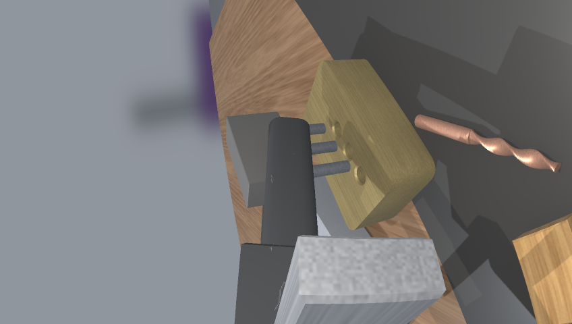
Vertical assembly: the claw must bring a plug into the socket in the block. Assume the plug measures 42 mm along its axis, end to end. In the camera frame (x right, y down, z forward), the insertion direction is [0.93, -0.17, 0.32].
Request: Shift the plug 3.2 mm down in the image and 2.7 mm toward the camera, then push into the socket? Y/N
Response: No. Swing the plug's back end 2° down in the image, pivoting on its leading end. Roll it 11° clockwise, as seen from its back end. Then make that move, and slide it straight in.
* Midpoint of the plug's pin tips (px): (334, 146)
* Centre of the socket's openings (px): (347, 151)
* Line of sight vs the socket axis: 60°
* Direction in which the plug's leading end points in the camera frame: [0.94, -0.13, 0.32]
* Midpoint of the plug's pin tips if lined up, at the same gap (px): (339, 153)
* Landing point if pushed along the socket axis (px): (343, 144)
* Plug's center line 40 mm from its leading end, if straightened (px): (241, 162)
